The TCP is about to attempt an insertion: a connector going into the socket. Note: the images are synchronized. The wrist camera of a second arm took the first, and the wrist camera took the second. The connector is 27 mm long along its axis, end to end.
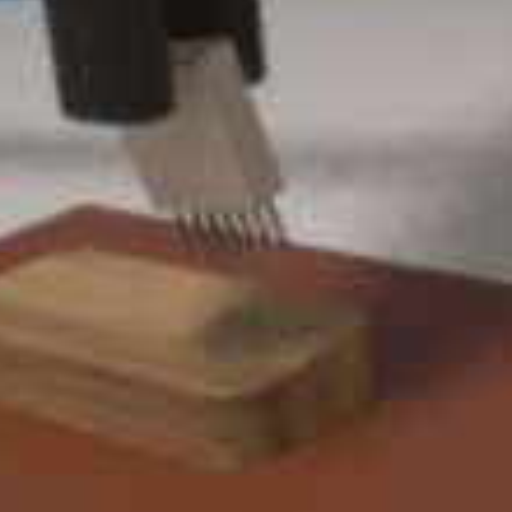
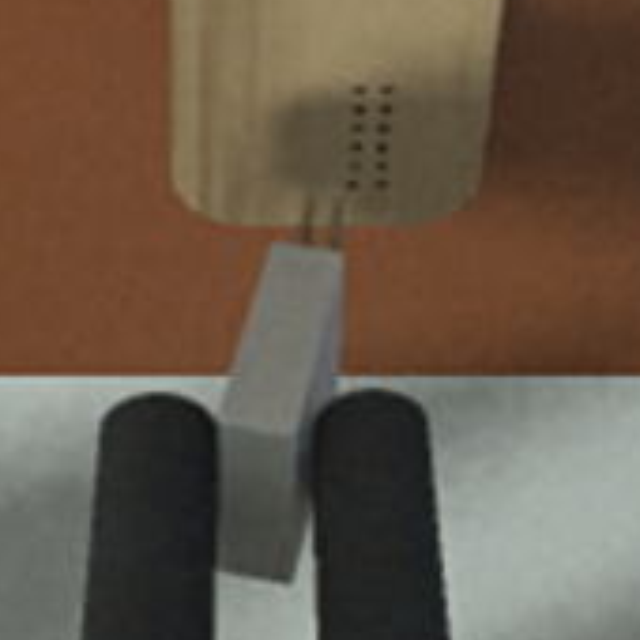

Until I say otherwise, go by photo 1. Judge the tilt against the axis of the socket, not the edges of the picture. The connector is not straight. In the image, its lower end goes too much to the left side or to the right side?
right

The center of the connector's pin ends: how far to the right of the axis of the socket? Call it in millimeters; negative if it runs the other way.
-1

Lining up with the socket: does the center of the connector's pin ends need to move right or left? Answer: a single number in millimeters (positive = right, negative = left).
+1

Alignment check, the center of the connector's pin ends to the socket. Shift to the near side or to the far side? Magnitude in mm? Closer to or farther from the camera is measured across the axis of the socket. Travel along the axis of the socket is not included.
5 mm to the far side

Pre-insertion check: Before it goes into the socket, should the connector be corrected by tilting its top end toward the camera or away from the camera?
Its top end should be tilted 5° away from the camera.

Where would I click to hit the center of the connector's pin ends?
[242, 254]

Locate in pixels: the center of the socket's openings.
[259, 323]

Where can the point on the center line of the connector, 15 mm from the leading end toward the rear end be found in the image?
[197, 146]

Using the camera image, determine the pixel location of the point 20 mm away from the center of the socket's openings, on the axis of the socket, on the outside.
[243, 176]

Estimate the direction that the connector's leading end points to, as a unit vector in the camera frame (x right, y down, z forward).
[0.27, 0.82, 0.51]

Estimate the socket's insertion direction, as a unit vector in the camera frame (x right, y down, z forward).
[0.04, 0.91, 0.40]

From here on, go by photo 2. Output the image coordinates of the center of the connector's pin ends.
[323, 257]

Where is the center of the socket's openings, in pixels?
[370, 139]

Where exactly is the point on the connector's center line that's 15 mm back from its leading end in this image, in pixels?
[288, 385]

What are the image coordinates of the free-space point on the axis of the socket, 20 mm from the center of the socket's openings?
[384, 316]

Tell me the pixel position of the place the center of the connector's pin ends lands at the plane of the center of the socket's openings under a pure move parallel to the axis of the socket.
[319, 158]

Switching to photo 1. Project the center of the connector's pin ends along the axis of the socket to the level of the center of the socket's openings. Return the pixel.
[251, 340]

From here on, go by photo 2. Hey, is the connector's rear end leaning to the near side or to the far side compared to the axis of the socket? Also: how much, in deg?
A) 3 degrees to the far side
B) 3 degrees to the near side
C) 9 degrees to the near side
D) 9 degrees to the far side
C
